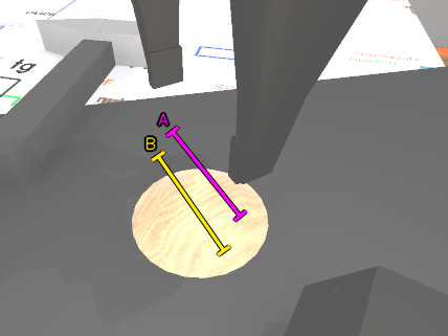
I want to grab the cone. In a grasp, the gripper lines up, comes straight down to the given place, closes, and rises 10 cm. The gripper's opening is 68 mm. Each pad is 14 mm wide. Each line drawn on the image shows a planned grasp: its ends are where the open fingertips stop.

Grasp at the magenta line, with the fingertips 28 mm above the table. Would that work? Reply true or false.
false
